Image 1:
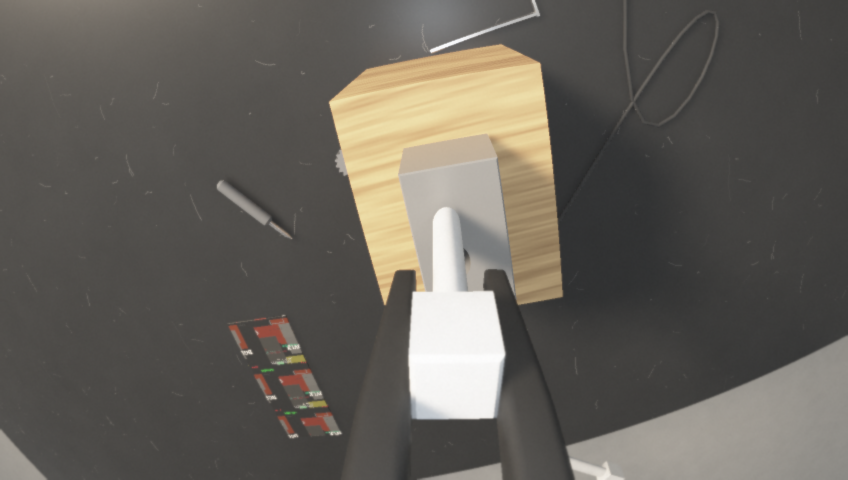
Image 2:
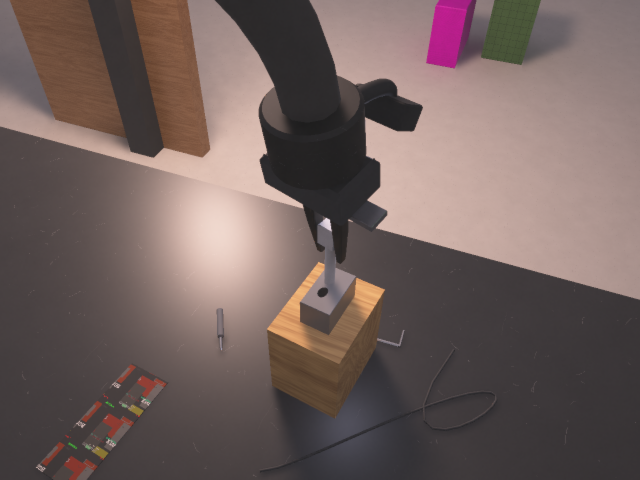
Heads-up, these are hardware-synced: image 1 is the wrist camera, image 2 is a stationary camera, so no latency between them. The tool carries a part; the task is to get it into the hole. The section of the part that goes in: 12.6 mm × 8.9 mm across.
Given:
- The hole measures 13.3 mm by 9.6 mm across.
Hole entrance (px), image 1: [456, 262]
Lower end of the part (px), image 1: [446, 224]
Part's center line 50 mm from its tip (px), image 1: [451, 315]
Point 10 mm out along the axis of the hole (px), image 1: [458, 277]
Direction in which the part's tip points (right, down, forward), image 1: [0.00, -0.45, 0.89]
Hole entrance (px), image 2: [322, 292]
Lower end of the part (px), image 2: [329, 280]
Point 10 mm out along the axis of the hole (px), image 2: [322, 285]
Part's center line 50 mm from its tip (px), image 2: [330, 244]
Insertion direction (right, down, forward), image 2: [-0.02, 0.71, 0.70]
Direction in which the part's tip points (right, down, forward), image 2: [-0.01, 0.71, 0.70]
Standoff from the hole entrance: 1.5 mm
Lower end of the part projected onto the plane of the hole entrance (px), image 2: [329, 281]
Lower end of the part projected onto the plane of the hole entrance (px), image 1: [446, 223]
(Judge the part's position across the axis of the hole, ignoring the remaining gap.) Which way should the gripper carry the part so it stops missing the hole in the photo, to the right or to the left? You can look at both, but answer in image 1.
It should carry it to the right.
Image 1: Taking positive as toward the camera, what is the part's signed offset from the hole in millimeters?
+15.1 mm
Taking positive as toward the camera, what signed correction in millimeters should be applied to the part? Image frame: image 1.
-15.1 mm
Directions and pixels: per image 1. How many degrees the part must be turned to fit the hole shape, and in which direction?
10.8° counterclockwise
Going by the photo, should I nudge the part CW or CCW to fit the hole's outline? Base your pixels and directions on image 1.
Nudge it 10.8° CCW.
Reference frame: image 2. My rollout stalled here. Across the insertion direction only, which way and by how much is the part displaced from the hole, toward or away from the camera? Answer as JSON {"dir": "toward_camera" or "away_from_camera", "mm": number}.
{"dir": "away_from_camera", "mm": 14.0}
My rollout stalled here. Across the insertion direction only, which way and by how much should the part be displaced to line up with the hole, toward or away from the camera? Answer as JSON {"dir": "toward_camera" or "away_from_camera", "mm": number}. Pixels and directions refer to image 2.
{"dir": "toward_camera", "mm": 14.0}
